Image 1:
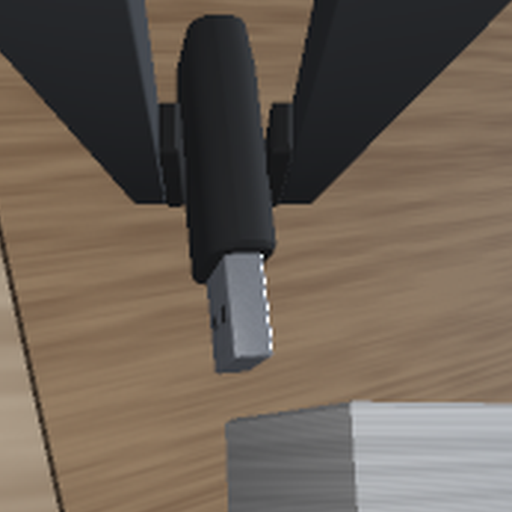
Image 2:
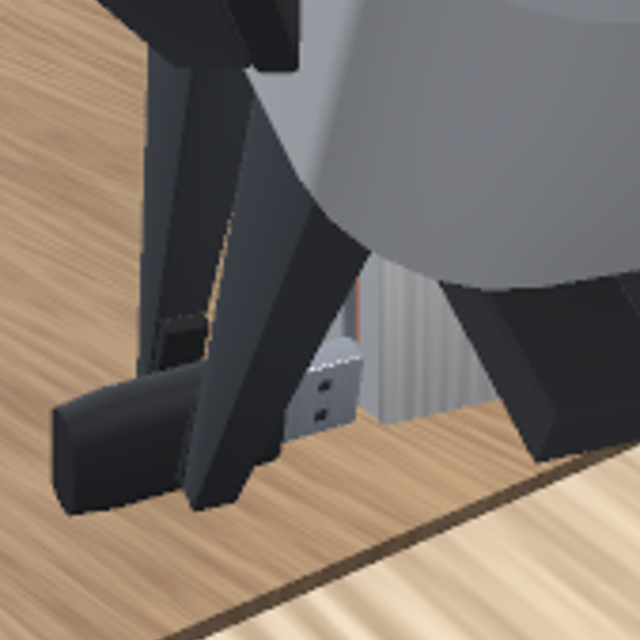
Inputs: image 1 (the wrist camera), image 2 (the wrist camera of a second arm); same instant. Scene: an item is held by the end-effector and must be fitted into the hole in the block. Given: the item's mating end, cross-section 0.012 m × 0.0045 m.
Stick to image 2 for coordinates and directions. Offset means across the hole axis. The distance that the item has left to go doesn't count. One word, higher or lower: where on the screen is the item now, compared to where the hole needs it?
lower
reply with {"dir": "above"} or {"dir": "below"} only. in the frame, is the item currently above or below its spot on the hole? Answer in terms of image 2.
{"dir": "below"}
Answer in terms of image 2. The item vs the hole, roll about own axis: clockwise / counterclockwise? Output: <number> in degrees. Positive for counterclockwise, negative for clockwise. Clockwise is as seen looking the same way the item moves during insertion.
-17
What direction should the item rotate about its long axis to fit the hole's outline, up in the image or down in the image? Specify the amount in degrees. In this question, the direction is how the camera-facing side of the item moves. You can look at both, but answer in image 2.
Up, 17°
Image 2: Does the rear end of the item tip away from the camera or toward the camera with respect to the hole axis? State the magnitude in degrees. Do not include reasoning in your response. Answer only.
Toward, 2°
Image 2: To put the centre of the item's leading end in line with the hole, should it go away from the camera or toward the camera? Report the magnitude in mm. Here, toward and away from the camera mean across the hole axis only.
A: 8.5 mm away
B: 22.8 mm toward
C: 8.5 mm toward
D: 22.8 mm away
A
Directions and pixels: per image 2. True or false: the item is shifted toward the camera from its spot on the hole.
True
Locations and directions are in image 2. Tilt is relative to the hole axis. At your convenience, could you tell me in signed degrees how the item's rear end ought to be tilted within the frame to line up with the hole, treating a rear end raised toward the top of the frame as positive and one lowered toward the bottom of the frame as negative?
+3°
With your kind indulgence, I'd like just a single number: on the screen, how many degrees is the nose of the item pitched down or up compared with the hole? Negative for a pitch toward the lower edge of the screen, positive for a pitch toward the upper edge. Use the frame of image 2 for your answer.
+3°
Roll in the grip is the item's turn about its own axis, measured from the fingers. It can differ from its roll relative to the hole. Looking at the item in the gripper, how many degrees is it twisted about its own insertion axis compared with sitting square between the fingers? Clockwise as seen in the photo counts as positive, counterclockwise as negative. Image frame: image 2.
-10°
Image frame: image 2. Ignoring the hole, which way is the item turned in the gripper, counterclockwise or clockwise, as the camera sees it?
It's turned counterclockwise in the gripper.
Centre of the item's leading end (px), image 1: (242, 365)
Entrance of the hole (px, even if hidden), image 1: (349, 410)
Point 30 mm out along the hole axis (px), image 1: (333, 170)
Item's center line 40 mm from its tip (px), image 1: (209, 56)
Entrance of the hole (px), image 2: (350, 310)
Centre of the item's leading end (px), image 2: (352, 379)
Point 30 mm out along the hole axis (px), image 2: (145, 350)
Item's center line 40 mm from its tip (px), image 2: (68, 460)
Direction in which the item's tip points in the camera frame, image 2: [0.82, -0.25, 0.51]
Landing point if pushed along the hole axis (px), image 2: (389, 371)
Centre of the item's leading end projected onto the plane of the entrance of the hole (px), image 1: (244, 413)
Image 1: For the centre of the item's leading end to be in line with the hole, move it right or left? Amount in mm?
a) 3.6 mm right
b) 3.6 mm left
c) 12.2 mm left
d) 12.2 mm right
d
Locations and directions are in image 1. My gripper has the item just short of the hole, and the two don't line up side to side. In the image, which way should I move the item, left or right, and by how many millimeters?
Right, 12.2 mm
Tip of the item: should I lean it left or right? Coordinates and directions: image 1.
Left.
